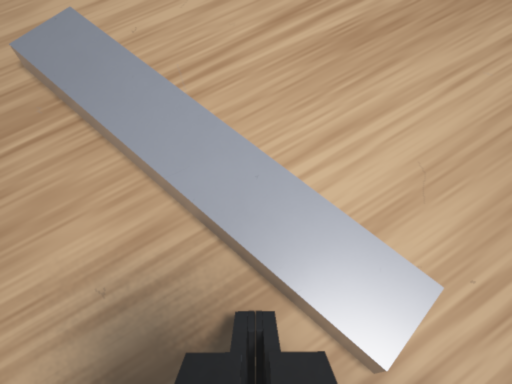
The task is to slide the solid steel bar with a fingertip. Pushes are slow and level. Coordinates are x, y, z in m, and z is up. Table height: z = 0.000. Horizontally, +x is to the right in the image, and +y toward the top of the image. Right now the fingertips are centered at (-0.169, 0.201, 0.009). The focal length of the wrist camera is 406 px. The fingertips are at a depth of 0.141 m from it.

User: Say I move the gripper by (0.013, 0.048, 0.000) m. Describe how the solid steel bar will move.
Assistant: It slides, and turns counterclockwise by about 15° (seen from above).
